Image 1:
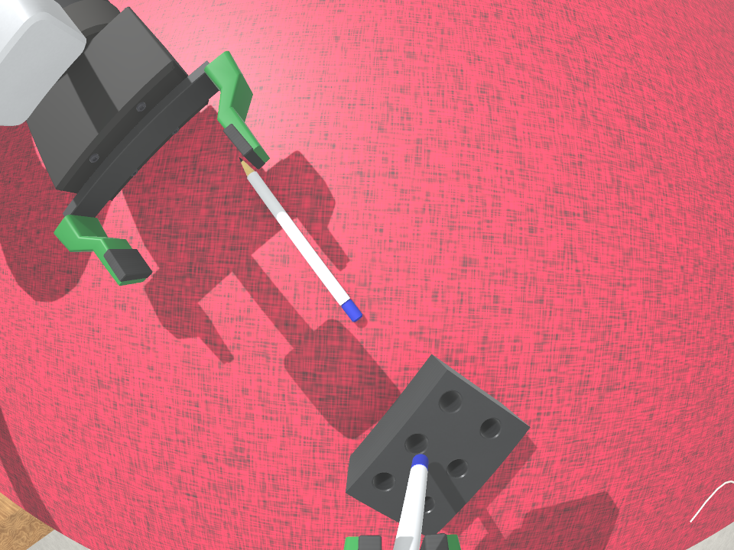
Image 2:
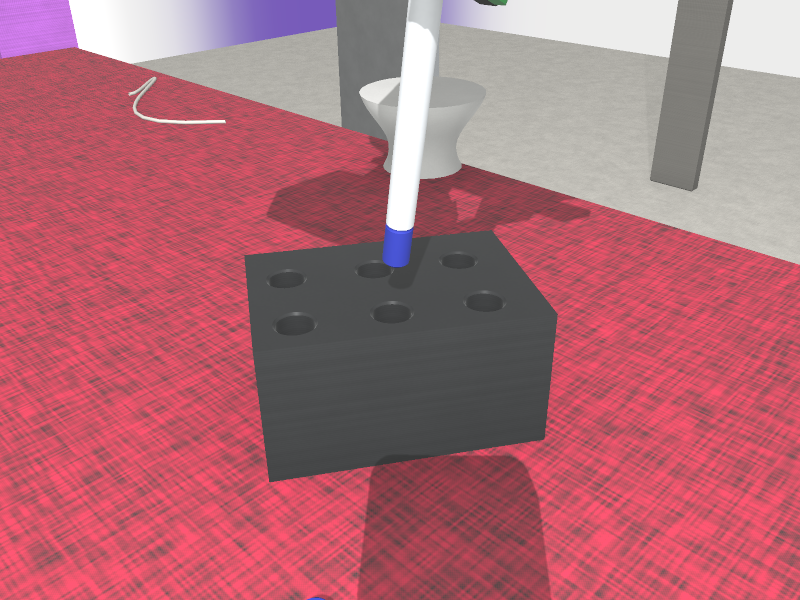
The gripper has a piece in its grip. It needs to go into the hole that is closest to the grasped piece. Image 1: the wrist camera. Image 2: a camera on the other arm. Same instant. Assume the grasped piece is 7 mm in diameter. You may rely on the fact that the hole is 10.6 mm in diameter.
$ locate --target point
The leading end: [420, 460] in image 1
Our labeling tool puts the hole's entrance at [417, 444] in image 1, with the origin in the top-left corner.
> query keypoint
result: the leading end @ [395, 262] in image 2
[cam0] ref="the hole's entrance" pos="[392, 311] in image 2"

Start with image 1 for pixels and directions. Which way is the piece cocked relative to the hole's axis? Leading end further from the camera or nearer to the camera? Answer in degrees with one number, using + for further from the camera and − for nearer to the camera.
6
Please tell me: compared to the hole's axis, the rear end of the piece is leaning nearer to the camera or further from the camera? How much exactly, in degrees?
6 degrees nearer
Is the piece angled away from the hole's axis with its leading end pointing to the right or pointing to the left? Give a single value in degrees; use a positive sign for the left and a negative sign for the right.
-10
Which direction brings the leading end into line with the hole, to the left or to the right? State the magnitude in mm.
0.6 mm right
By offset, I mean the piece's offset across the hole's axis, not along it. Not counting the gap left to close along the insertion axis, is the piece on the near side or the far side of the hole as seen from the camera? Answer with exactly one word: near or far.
far
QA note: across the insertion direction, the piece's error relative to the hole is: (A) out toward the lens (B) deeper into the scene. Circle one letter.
B
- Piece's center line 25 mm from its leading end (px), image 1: [416, 486]
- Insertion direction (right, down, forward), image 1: [0.01, 0.05, 1.00]
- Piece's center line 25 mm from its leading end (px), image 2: [405, 177]
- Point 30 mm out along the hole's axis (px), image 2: [390, 207]
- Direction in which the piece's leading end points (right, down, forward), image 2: [-0.10, 0.77, 0.62]
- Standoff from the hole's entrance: 14.3 mm
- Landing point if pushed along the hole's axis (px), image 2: [396, 309]
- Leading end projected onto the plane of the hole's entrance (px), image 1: [416, 447]
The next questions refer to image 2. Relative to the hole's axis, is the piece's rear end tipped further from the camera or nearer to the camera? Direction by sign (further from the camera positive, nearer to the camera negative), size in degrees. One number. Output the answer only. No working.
-9
